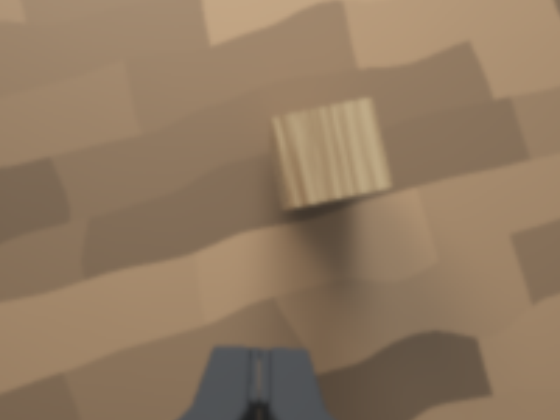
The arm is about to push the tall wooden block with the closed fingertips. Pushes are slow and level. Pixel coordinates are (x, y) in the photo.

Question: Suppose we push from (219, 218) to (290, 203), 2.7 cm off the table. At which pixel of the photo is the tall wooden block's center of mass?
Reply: (319, 163)

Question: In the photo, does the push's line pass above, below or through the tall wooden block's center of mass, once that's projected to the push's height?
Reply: Below it

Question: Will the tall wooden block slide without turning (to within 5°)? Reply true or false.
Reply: false
